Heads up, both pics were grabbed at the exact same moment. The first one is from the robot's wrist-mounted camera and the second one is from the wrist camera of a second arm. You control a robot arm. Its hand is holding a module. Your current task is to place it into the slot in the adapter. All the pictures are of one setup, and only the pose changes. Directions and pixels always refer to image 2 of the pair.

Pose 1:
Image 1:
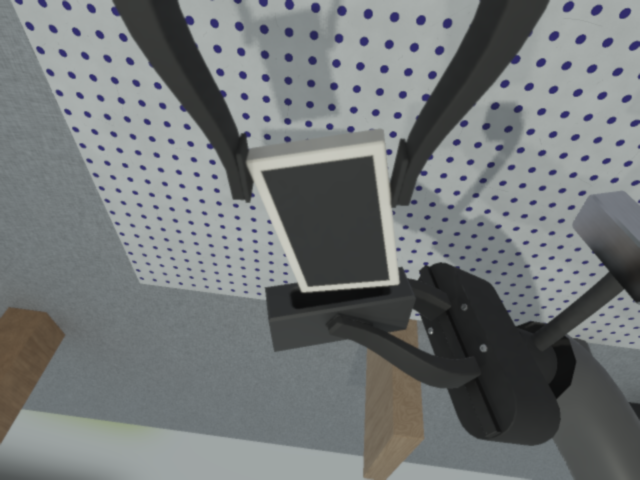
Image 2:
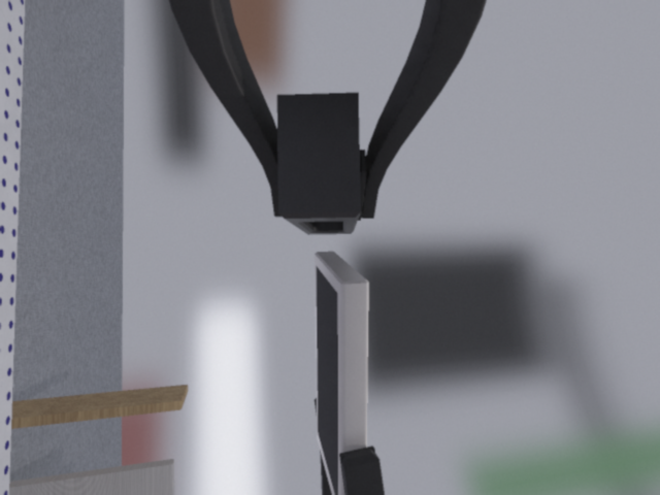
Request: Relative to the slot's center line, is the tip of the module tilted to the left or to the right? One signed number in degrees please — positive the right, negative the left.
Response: 0.7
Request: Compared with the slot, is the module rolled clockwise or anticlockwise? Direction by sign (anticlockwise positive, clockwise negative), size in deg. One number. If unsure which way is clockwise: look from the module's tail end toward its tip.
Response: -13.3
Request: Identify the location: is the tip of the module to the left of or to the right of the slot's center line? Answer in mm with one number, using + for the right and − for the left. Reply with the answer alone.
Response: 4.4
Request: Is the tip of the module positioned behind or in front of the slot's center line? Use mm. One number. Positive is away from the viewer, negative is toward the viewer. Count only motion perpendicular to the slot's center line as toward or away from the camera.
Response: -3.4
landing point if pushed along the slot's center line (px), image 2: [336, 227]

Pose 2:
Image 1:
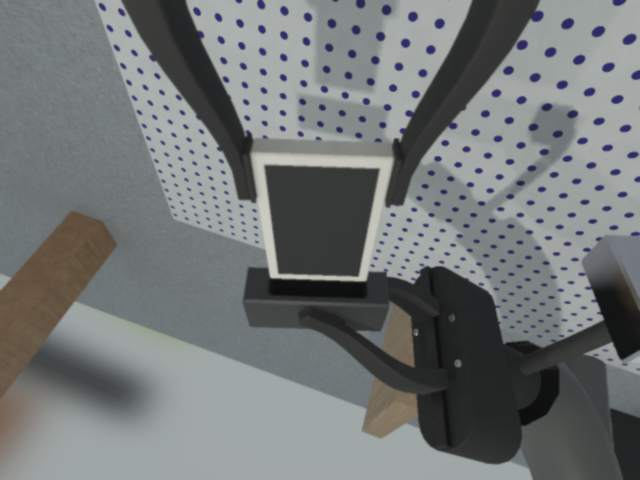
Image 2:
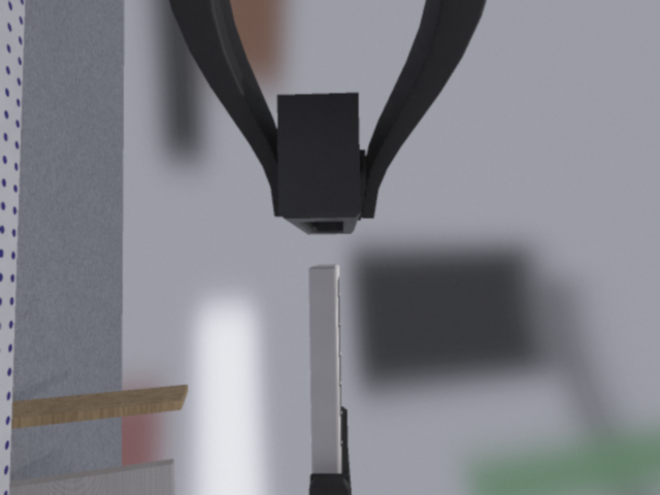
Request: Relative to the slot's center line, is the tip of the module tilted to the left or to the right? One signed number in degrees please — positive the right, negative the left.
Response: 0.0
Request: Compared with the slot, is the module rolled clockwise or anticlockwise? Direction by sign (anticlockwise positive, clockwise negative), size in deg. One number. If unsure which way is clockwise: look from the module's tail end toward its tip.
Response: 0.0
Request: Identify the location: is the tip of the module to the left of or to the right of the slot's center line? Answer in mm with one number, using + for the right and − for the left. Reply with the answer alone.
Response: 0.0
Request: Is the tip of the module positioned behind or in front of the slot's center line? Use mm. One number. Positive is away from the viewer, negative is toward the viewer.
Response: 0.0
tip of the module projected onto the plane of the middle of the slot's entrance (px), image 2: [325, 228]

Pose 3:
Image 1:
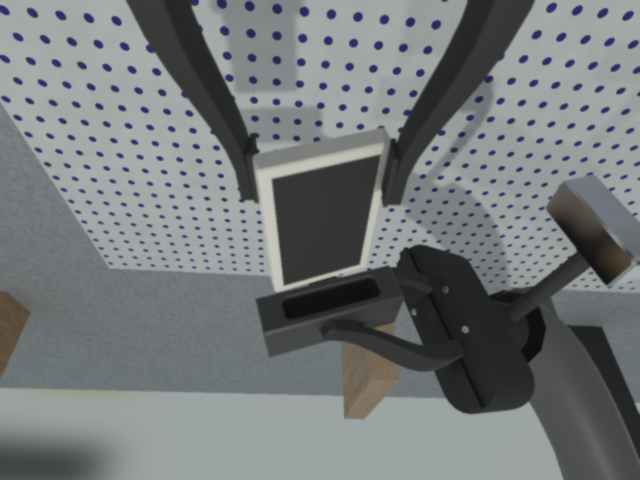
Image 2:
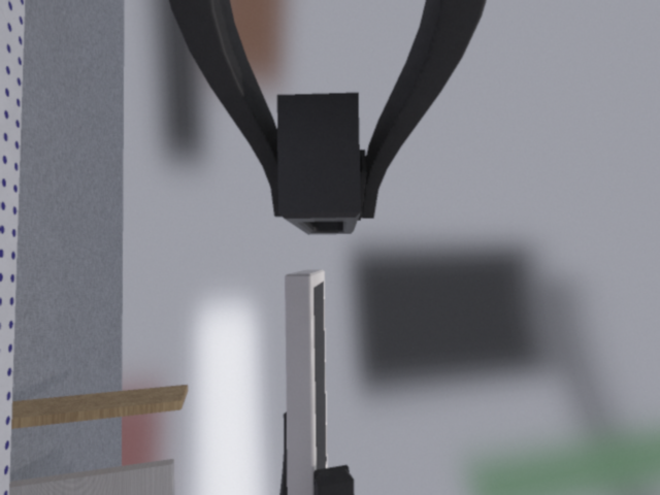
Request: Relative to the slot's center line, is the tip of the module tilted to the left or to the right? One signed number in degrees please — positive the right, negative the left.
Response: 0.0
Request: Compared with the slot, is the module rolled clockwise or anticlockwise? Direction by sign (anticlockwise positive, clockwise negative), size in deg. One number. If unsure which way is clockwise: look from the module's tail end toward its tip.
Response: 2.0
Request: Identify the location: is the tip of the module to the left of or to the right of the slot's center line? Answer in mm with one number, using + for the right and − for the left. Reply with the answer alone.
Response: -7.5
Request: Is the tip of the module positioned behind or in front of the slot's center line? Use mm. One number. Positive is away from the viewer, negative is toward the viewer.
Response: 5.9
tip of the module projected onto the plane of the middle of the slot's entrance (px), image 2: [306, 229]

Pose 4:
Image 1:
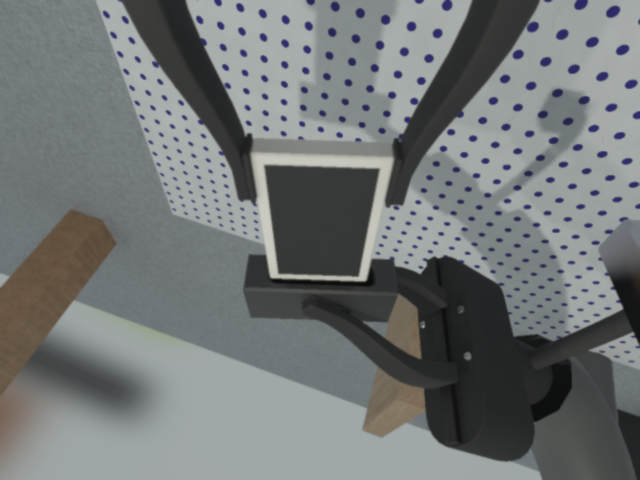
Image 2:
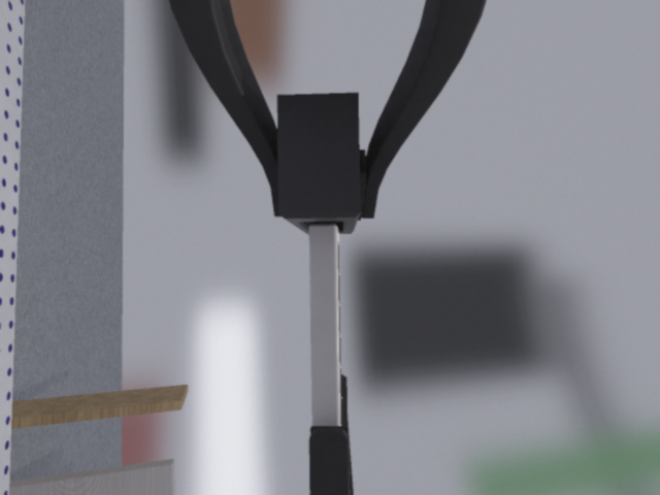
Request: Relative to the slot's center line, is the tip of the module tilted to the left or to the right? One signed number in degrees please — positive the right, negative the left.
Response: 0.0
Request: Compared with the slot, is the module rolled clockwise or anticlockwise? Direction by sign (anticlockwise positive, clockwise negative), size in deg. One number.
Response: 0.0
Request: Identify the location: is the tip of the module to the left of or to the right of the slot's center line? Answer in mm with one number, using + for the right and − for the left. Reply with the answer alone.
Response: 0.2
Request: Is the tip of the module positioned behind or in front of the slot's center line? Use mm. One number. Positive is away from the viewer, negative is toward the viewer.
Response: 2.2
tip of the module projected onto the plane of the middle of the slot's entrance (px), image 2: [326, 228]

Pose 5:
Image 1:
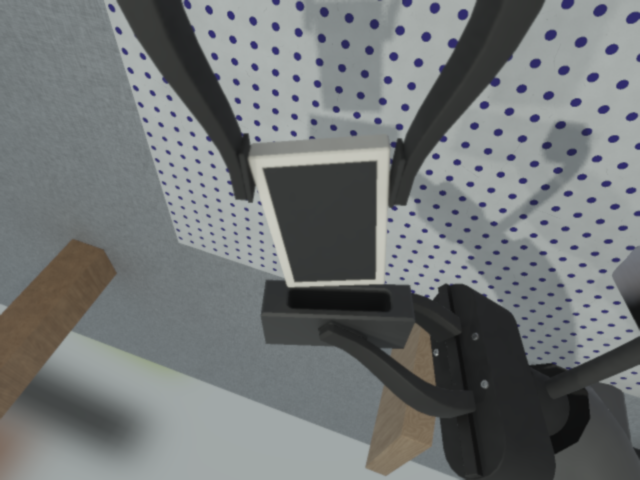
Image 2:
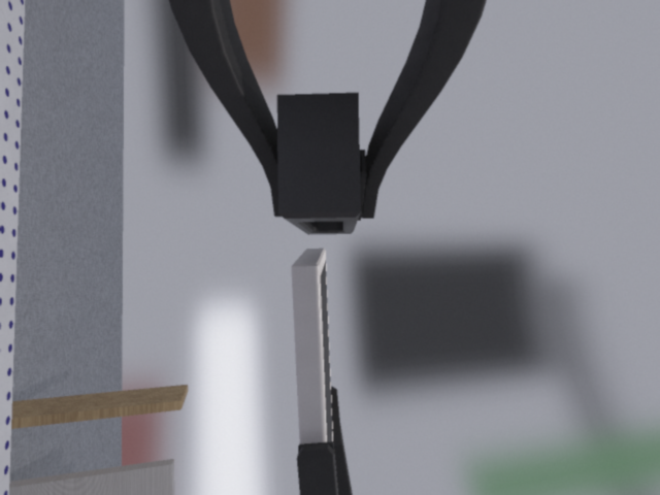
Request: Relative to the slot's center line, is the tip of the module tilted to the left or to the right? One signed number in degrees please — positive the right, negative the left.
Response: -1.4
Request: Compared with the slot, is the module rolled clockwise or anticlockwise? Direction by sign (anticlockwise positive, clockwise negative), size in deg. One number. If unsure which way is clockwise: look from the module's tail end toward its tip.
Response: 0.2
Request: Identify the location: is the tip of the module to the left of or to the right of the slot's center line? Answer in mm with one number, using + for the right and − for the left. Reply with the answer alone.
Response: -6.0
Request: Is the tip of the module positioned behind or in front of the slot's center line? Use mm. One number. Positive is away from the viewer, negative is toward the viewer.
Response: 3.2
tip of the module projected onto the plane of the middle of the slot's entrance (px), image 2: [310, 229]

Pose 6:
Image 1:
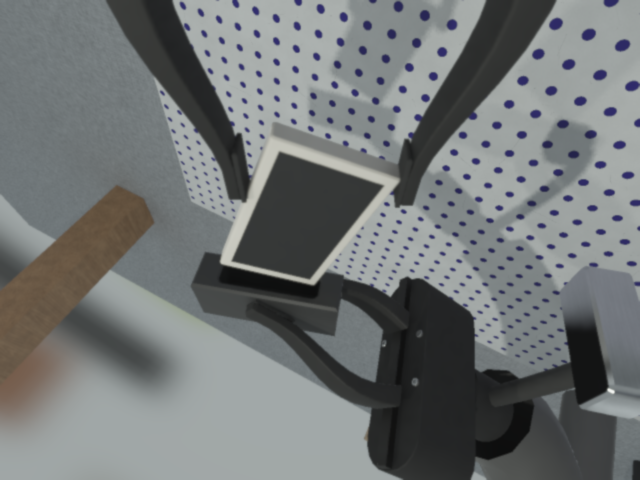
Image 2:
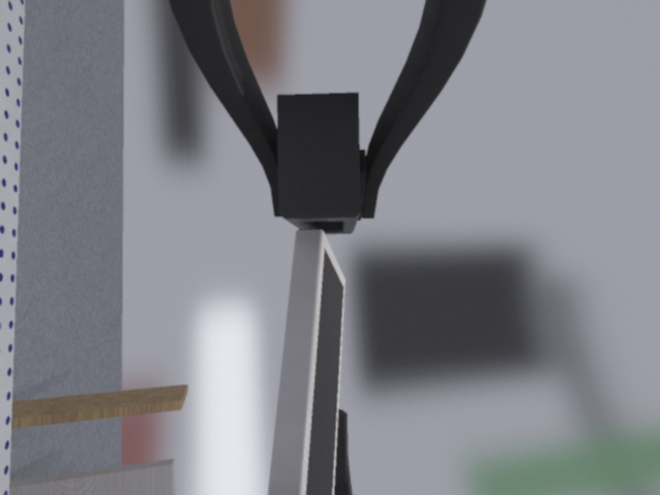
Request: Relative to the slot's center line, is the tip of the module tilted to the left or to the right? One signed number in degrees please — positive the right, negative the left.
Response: 4.9
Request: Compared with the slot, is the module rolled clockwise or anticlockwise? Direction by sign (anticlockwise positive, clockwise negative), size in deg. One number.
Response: 8.8
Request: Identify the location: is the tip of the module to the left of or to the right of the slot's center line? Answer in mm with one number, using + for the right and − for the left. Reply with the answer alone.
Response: -0.7
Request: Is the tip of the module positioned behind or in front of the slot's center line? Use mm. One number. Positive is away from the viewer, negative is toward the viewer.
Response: -0.9
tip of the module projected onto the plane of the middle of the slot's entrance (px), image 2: [323, 228]
